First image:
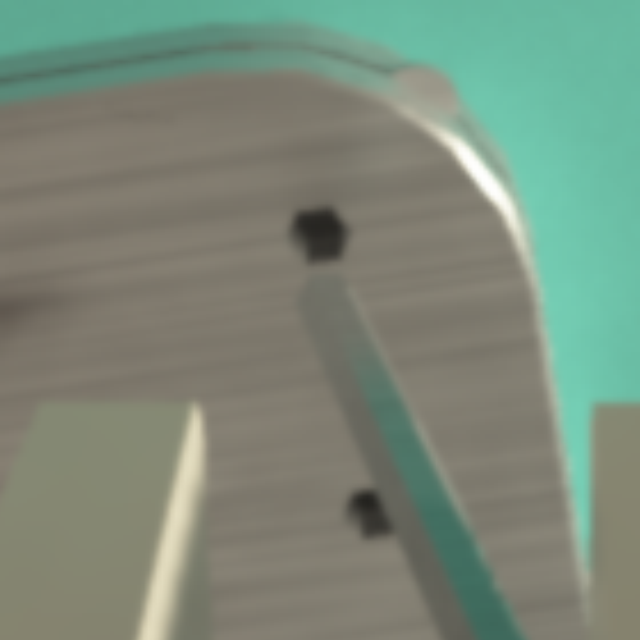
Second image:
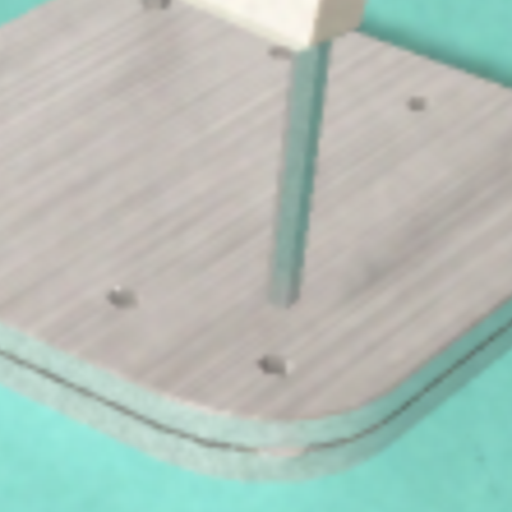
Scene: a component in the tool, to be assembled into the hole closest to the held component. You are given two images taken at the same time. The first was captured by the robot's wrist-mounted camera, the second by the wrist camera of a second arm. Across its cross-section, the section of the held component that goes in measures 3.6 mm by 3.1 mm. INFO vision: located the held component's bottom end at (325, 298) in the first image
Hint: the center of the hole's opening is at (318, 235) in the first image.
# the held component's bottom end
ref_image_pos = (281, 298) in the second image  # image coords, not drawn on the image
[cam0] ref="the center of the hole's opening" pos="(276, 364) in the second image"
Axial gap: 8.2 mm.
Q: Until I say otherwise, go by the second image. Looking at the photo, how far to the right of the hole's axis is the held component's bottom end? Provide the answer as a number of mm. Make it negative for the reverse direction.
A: 0
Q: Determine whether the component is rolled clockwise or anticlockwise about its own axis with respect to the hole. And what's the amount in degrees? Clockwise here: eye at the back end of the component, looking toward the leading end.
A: 8.5 degrees clockwise
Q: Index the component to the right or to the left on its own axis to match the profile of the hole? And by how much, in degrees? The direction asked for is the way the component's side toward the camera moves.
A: 8.5 degrees right
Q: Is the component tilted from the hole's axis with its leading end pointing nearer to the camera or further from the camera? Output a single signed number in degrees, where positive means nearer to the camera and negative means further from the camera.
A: -12.0
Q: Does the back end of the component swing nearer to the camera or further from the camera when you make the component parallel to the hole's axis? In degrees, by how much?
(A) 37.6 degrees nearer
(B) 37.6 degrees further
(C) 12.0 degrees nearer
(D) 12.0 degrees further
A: D
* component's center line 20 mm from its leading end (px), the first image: (385, 428)
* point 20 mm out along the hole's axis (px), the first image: (313, 397)
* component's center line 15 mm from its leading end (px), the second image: (295, 184)
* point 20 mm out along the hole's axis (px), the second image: (298, 193)
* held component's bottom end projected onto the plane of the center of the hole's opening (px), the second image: (272, 366)
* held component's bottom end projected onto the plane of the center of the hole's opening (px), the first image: (326, 236)
